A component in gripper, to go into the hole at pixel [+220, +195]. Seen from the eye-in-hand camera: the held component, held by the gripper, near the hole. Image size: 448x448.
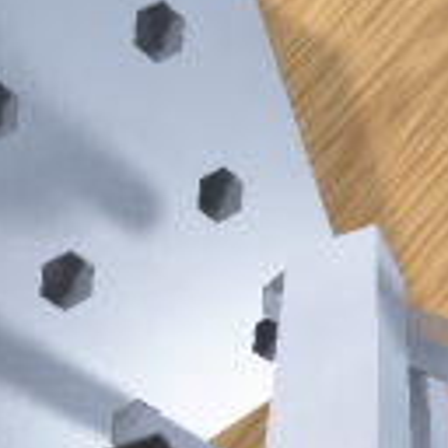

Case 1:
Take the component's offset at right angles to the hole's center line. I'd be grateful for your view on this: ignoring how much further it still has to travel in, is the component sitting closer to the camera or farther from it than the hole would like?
farther

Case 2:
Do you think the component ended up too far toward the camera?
No

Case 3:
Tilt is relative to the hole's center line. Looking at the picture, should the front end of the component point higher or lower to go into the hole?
higher

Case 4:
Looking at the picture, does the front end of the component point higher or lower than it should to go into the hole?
lower

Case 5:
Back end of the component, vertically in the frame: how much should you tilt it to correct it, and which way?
2°, down

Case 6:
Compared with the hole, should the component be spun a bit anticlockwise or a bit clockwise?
clockwise

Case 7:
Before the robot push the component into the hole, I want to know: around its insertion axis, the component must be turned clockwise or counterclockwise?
Clockwise

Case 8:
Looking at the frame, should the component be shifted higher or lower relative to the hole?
Higher
